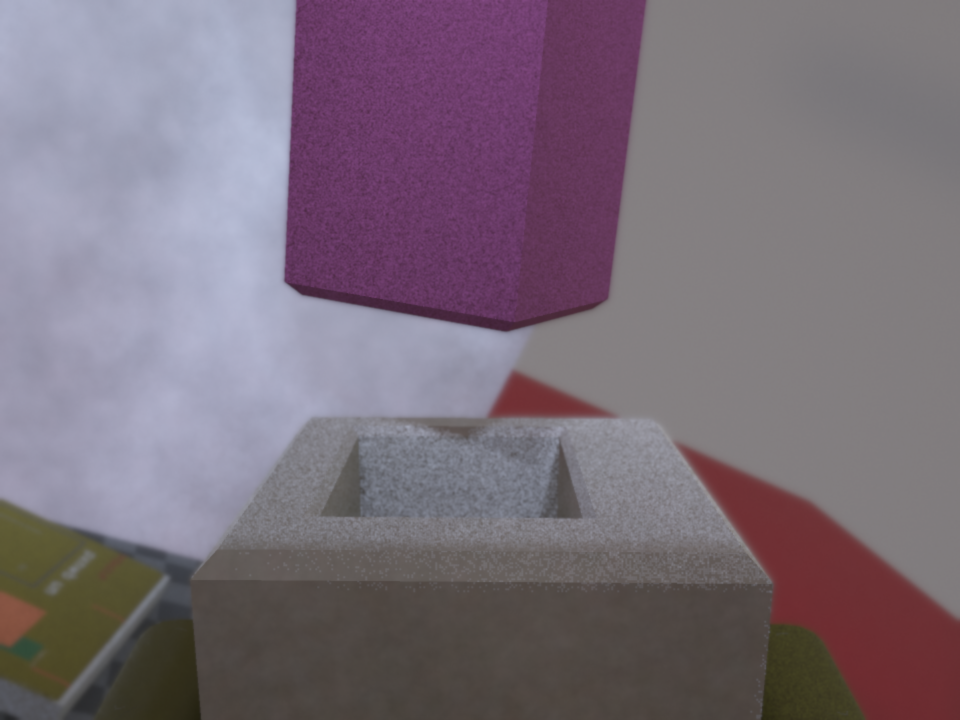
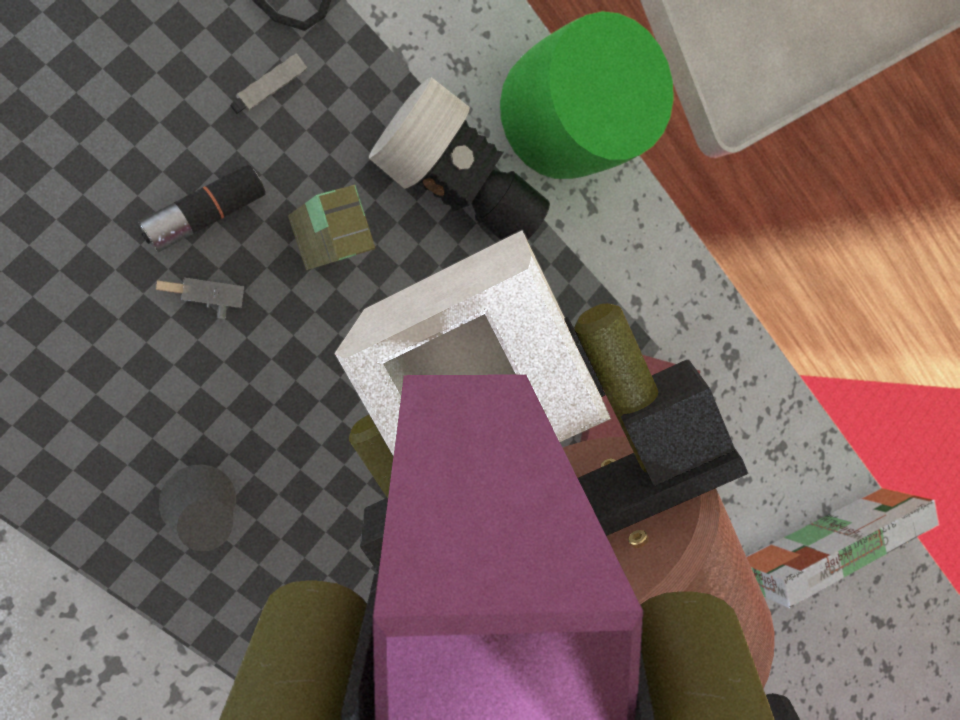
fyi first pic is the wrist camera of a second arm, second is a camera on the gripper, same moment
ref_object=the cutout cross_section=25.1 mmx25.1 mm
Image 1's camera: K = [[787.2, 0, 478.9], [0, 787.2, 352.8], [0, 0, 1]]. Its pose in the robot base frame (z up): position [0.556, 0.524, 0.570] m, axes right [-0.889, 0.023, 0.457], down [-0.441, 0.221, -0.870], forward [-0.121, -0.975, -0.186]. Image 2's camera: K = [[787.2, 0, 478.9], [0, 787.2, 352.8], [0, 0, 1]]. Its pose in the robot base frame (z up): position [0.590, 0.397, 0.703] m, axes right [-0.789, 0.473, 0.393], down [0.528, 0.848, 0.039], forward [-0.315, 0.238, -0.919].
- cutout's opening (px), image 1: x=455, y=464
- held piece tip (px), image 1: x=456, y=303
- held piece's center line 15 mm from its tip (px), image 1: x=469, y=148
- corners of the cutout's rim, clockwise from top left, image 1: x=358, y=428, x=559, y=429, x=584, y=513, x=316, y=512
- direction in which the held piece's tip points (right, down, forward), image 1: [-0.09, 0.98, 0.20]
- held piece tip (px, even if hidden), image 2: x=464, y=431
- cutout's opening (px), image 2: x=459, y=389
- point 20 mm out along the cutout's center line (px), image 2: x=456, y=421
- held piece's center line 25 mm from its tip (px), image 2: x=471, y=478
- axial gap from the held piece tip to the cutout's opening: 0.0183 m
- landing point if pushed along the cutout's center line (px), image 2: x=466, y=400
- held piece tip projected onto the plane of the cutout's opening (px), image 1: x=456, y=475

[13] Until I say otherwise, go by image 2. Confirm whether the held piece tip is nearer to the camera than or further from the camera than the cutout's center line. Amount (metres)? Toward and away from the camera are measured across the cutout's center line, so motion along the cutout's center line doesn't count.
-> further, 0.0026 m

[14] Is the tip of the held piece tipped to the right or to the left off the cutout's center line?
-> left

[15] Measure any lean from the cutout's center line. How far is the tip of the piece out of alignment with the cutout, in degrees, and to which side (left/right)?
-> 4 degrees, left

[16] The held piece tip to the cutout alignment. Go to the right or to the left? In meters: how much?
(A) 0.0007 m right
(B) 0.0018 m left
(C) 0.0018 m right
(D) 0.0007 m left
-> B

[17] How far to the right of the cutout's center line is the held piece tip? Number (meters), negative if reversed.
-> 0.0018

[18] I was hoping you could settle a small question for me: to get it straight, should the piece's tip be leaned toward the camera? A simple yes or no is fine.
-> Yes

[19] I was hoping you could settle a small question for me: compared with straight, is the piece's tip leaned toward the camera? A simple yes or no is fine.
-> No

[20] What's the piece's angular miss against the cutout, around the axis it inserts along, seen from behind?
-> 27 degrees clockwise
